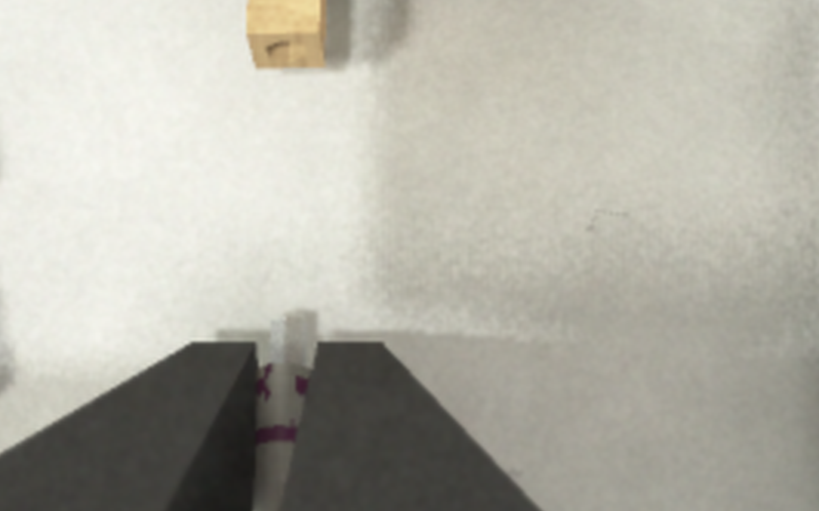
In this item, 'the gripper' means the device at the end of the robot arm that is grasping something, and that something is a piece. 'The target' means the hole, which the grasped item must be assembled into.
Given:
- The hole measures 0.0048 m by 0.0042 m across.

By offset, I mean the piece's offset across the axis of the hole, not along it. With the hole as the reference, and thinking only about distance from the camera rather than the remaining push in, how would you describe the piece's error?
Further from the camera than the target
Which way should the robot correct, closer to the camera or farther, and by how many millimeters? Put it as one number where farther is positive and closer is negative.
-11.3 mm
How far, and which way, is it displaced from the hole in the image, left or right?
0.9 mm right
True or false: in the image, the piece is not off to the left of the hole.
True
